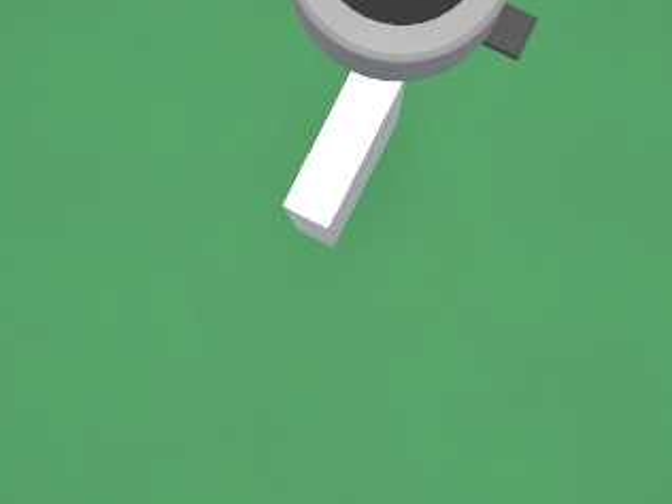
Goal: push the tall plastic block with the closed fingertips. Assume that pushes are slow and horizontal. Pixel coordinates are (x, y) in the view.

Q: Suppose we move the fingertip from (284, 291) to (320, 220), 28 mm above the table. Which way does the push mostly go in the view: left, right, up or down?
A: up

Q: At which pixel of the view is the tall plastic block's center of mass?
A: (346, 159)

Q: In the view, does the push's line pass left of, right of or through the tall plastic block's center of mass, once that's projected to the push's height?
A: Through it

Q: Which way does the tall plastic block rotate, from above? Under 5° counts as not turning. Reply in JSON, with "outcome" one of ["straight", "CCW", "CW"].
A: {"outcome": "straight"}
